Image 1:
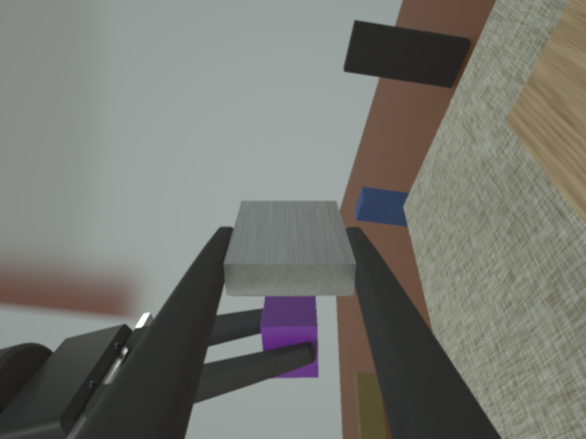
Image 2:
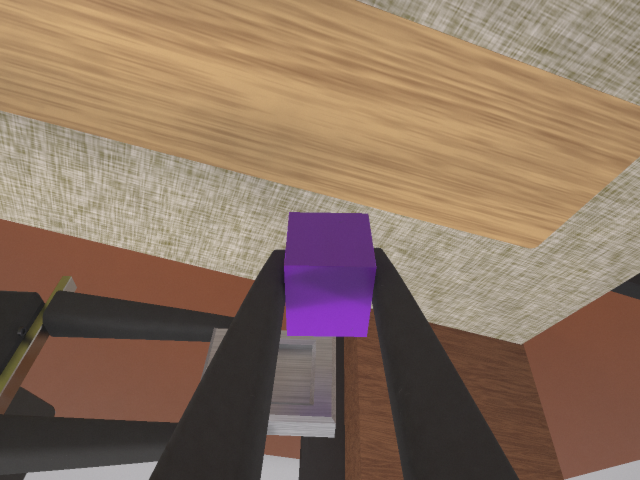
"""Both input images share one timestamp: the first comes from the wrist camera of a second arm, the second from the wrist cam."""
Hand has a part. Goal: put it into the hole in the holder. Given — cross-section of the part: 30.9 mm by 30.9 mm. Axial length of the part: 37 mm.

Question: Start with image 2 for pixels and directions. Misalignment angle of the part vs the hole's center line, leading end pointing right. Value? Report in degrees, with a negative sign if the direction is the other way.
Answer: 0
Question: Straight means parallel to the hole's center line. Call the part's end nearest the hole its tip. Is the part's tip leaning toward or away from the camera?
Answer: It's leaning toward the camera.
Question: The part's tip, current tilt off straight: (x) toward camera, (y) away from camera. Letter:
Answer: x
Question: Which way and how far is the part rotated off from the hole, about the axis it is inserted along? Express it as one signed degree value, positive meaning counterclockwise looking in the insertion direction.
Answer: +2°
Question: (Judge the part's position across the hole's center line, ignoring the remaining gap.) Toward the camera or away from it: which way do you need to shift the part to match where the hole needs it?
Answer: Away
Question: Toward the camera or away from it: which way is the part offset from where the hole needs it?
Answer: Toward
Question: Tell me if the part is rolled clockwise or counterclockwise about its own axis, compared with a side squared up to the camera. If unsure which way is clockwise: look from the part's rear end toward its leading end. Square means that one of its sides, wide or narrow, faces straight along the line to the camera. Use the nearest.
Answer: Counterclockwise
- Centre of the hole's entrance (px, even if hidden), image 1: (289, 253)
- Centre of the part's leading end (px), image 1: (289, 309)
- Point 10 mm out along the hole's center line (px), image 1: (289, 271)
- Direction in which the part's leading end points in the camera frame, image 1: [-0.04, -0.92, -0.40]
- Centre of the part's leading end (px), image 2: (326, 306)
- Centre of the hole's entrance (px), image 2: (278, 369)
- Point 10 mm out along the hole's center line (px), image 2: (277, 357)
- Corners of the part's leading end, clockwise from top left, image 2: (291, 280), (360, 281), (366, 337), (287, 336)
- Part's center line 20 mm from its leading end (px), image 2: (327, 271)
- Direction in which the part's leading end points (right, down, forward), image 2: [-0.02, 0.77, 0.63]
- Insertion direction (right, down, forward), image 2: [-0.02, 0.74, 0.67]
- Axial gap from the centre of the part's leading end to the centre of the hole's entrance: 0.049 m
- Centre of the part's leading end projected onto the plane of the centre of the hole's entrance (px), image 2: (323, 370)
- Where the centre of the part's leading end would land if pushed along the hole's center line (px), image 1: (290, 233)
